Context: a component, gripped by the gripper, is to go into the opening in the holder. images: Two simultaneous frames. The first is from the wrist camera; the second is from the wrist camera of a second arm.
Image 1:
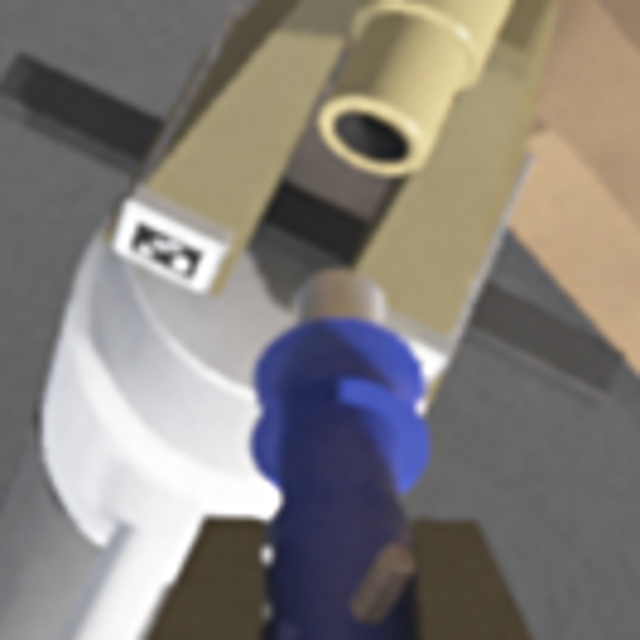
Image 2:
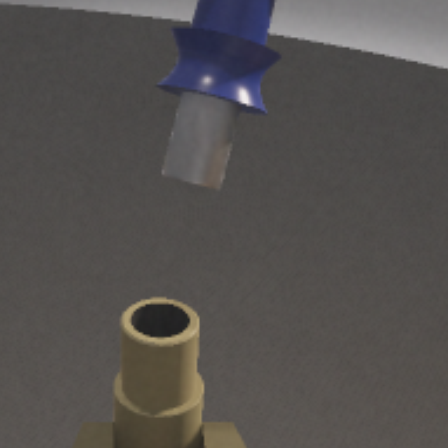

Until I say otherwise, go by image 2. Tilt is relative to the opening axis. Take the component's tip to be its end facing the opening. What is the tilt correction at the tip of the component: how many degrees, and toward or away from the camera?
27° away from the camera

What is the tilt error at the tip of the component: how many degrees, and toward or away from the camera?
27° toward the camera

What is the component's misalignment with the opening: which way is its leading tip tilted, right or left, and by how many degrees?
Left, 12 degrees

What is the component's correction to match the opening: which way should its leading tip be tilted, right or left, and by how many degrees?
Right, 12 degrees

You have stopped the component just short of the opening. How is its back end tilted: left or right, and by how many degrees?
Right, 12°

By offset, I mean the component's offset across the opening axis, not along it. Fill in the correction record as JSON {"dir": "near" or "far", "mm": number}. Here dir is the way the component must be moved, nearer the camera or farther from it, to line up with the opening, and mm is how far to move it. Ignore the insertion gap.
{"dir": "near", "mm": 4.5}

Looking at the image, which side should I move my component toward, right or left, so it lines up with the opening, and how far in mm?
Left, 4.4 mm

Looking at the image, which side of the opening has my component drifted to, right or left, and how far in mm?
Right, 4.4 mm
